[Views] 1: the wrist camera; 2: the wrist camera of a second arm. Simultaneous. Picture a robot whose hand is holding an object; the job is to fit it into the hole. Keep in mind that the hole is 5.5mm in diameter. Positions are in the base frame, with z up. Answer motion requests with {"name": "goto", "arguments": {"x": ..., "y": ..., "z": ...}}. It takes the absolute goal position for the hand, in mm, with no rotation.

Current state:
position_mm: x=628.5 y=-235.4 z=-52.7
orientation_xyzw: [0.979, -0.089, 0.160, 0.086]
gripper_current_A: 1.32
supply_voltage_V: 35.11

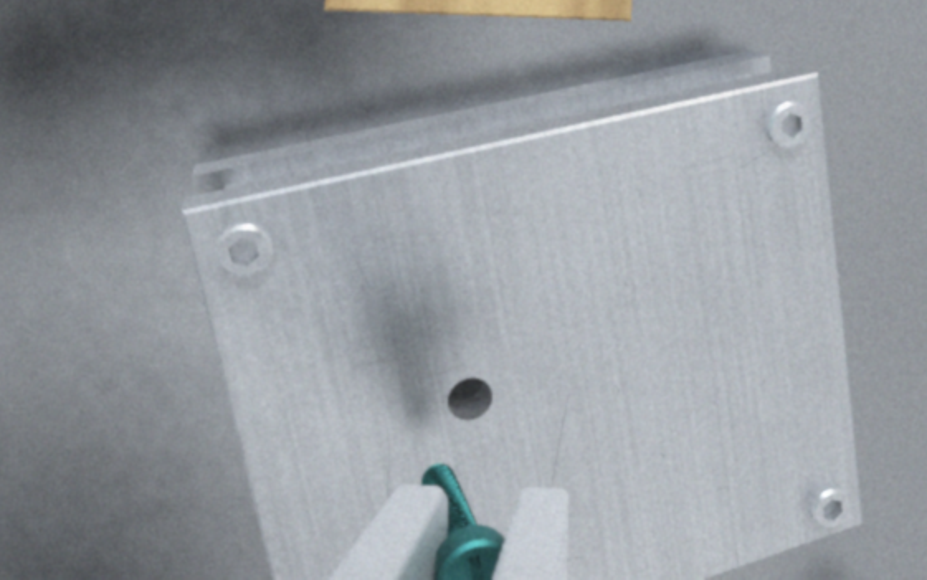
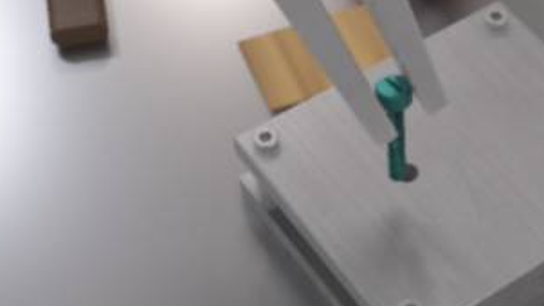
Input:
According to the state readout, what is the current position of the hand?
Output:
x=628.5 y=-235.4 z=-52.7
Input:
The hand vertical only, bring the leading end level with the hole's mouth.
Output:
{"name": "goto", "arguments": {"x": 628.5, "y": -235.4, "z": -60.7}}
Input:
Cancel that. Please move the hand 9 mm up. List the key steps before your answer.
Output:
Now at x=628.5 y=-235.4 z=-52.7
Move by x=0.0 y=0.0 z=9.0
x: 628.5 + 0.0 = 628.5
y: -235.4 + 0.0 = -235.4
z: -52.7 + 9.0 = -43.7
Final answer: {"name": "goto", "arguments": {"x": 628.5, "y": -235.4, "z": -43.7}}
